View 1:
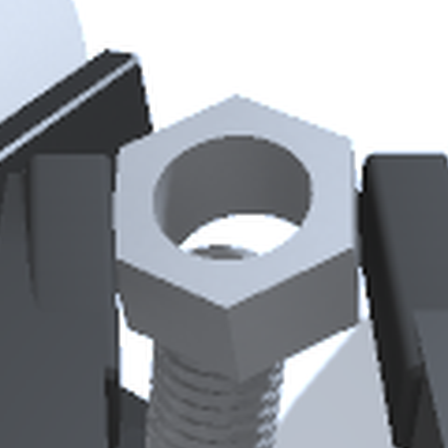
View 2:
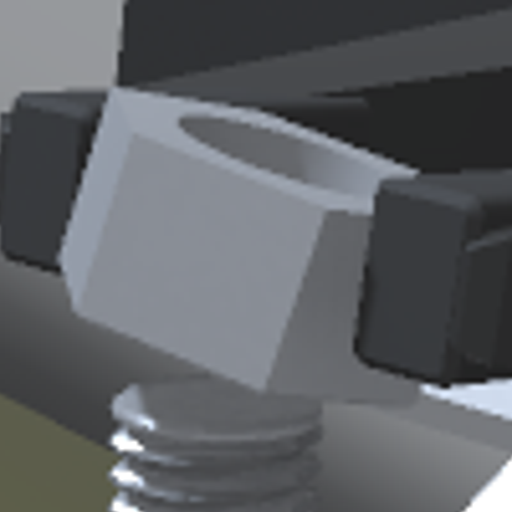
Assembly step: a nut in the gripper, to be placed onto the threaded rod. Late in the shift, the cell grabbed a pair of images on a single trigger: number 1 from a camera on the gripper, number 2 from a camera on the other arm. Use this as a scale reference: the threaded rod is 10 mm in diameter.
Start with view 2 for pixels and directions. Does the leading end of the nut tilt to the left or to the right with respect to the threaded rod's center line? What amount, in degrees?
16.4° left
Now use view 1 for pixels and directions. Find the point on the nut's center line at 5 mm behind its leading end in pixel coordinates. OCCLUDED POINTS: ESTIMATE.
[237, 229]
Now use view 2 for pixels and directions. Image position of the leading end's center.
[231, 335]
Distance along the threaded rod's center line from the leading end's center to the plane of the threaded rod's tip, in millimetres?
2.5 mm
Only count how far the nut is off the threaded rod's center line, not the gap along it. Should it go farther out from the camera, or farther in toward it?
Farther in toward the camera, 1.9 mm.
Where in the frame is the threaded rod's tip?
[218, 399]
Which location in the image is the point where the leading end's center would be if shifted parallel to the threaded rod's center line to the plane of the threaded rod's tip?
[228, 389]
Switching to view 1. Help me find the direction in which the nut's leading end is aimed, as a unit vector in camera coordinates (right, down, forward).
[0.19, 0.68, 0.71]
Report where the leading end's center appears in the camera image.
[245, 274]
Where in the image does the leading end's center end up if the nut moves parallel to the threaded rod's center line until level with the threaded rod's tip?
[242, 301]
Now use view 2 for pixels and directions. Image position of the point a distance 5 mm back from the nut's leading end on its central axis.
[266, 231]
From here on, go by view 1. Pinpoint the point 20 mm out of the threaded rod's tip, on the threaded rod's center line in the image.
[250, 51]
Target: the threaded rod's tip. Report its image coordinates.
[226, 285]
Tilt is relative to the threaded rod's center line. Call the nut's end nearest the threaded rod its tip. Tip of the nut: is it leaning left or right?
Right.
